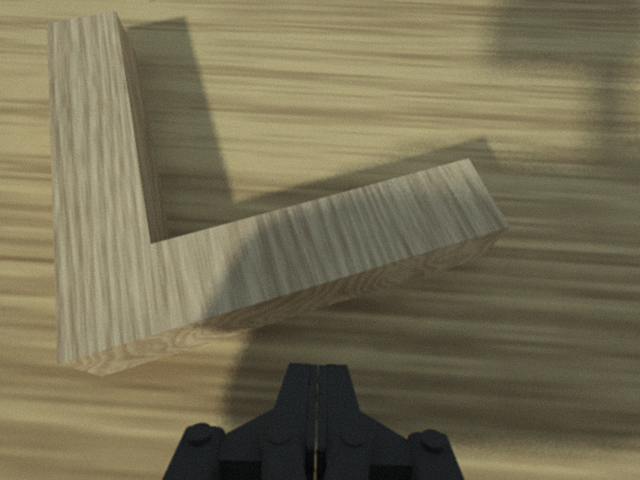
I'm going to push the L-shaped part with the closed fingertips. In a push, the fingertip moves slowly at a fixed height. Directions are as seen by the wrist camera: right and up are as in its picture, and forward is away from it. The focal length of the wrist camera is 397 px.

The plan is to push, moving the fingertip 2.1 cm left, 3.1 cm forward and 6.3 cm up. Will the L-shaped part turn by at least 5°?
Yes.

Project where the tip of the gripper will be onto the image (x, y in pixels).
[257, 169]

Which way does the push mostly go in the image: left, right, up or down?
up

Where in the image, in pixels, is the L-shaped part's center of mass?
[199, 201]

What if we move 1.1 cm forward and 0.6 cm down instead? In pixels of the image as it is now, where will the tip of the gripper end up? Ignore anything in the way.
[317, 393]

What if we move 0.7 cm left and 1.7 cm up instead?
[289, 324]
